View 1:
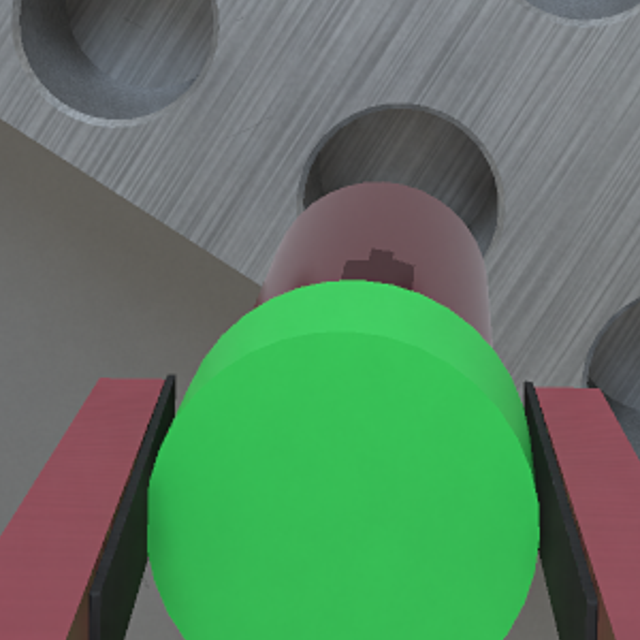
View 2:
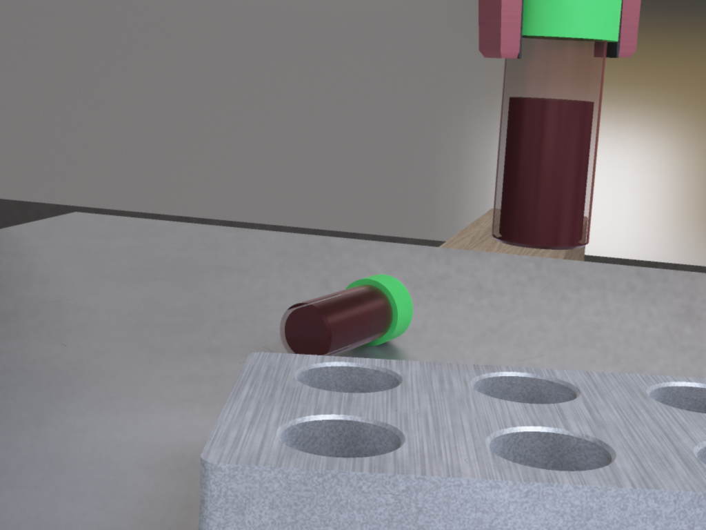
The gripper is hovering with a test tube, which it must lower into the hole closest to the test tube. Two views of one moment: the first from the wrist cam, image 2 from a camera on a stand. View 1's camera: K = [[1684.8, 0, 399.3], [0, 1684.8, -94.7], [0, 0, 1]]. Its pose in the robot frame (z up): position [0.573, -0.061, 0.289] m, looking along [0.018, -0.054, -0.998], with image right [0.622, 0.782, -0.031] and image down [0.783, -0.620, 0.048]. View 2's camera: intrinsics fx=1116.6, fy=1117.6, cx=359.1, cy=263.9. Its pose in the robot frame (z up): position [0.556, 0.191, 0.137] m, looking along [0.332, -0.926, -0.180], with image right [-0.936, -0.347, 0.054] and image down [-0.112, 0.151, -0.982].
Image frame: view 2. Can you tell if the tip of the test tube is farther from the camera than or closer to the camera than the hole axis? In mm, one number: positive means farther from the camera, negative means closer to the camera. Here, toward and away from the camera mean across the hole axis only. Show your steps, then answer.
View 2: tip at (539, 242), hole at (525, 387)
View 1: tip at (379, 287), hole at (400, 206)
Let g be the gap along the axis, d the offset away from view 2's camera, and s the offset to the right in view 2
s ≈ 0.6 mm
In view 2 it looks 38.7 mm out along the axis: 0.96 g + 0.28 d = 38.7
In view 1 it looks 9.7 mm out along the axis: 0.22 g + 0.81 d - 0.54 s = 9.7
Solving: g = 39.9 mm, d = 1.5 mm
Answer: 1.5

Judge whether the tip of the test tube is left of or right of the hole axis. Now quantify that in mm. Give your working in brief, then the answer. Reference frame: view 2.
Tip at (539, 242), hole at (525, 387)
Gap along the axis ≈ 39.9 mm
Pushed straight in, it lands at (527, 386)
Its miss has a component of 2.4 px right
Scale that way ≈ 3.71 px/mm
Offset = 2.4 / 3.71 = 0.6 mm
Answer: Right, 0.6 mm

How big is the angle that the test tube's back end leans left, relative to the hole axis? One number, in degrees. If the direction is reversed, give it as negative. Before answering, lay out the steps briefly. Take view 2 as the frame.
Tip at (539, 242)
50 mm back along its center line: (555, 51)
If it were straight, that would be at (555, 51)
The difference has a component of 0.0 px left
At about 3.91 px/mm, that's 0.0 / 3.91 = 0.0 mm
Its back end leans asin(0.0 / 50) = 0° that way
Answer: 0
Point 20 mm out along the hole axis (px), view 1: (395, 241)
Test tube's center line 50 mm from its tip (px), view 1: (355, 441)
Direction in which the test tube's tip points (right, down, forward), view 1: [0.03, -0.05, 1.00]
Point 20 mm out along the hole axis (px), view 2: (531, 315)
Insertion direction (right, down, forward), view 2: [-0.05, 0.98, 0.18]
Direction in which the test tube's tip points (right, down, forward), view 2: [-0.05, 0.98, 0.18]
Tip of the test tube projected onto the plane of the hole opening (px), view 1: (391, 210)
